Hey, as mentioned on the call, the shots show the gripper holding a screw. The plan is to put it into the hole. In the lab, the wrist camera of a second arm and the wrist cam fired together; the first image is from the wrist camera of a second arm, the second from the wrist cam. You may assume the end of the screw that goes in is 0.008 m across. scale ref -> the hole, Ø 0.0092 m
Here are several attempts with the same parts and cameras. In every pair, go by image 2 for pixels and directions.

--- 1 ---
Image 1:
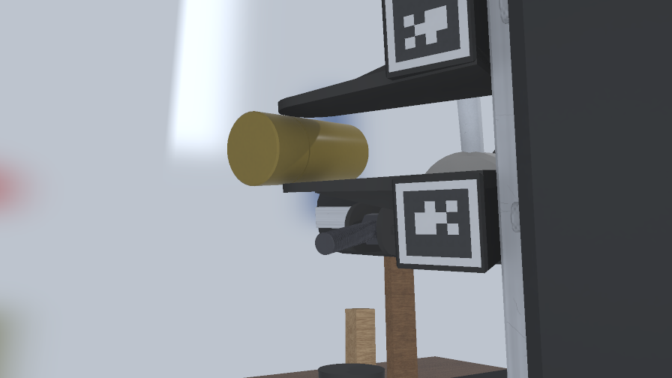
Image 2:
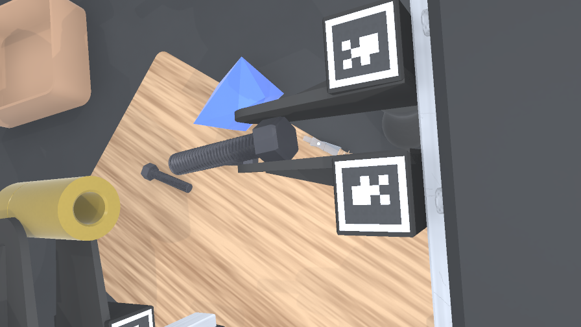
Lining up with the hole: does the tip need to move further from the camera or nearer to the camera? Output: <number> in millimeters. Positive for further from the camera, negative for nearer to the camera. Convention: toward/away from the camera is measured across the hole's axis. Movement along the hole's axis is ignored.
-29.9
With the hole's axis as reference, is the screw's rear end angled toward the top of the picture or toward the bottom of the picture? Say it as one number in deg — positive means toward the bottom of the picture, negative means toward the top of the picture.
-5
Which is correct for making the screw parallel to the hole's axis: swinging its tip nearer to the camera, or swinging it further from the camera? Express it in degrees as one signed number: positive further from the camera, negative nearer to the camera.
0

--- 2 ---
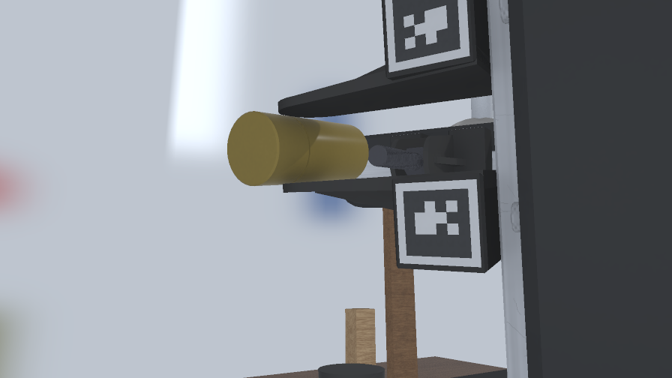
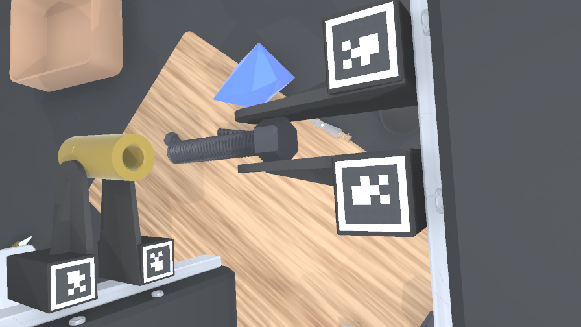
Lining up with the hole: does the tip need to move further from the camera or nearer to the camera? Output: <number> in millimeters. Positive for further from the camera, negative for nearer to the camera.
-0.1
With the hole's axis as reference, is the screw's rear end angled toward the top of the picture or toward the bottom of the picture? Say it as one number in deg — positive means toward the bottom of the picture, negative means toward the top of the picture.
-5
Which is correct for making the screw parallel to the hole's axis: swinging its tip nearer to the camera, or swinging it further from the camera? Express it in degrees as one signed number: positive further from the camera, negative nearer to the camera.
2

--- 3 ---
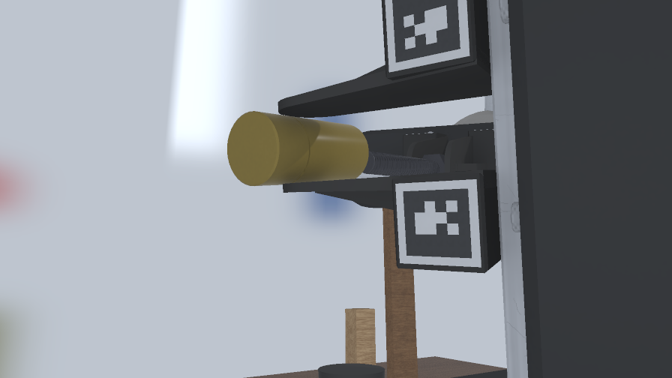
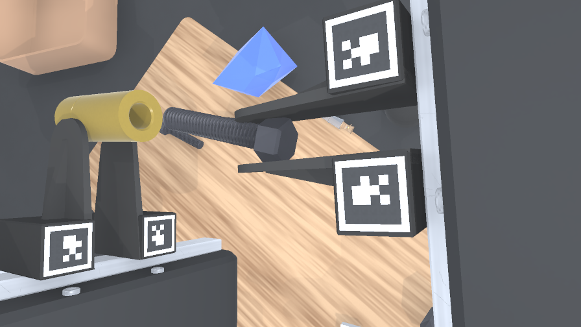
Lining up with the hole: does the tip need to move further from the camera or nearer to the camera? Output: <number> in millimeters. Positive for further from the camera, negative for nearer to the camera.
-2.6
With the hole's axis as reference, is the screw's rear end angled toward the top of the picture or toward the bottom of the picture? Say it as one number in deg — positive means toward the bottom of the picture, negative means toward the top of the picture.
11
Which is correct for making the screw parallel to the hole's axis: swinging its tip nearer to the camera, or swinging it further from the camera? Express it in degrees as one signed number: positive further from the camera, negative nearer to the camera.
3

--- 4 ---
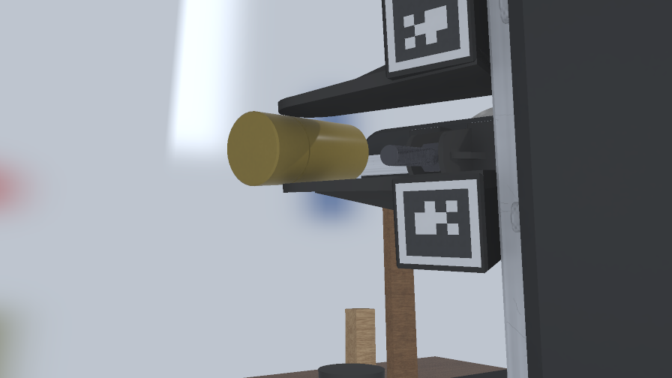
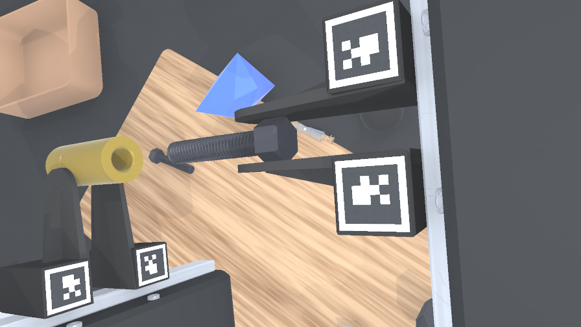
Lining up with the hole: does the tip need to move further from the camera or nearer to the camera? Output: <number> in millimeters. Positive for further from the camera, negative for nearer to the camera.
0.0
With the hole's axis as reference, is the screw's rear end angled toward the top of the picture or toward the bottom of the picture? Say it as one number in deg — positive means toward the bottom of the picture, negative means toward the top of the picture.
0
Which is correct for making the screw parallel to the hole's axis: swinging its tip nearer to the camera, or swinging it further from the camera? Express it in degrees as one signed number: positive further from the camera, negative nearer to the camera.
0

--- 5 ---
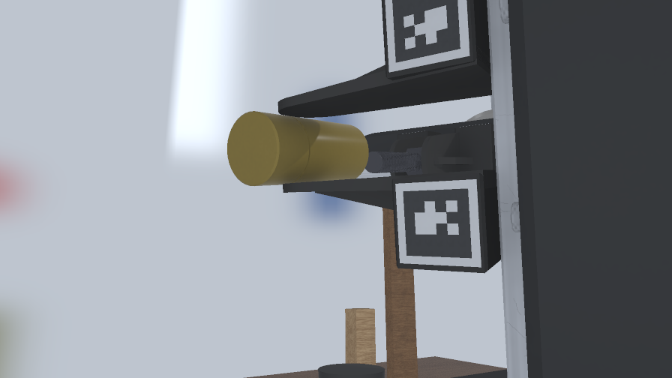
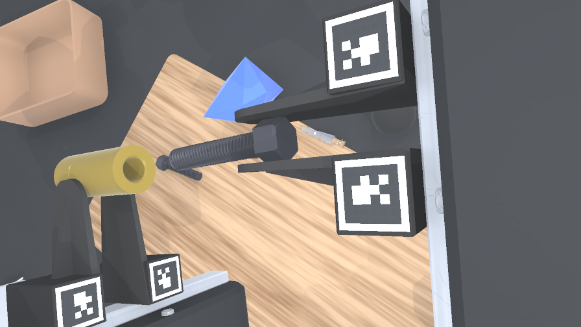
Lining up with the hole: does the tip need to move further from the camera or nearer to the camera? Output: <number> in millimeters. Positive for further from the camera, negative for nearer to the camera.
-2.8
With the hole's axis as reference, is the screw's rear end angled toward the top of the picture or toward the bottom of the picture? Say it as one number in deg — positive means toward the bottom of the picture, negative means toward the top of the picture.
-2
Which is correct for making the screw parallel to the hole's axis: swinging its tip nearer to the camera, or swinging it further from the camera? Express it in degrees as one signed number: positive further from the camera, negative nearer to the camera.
-1
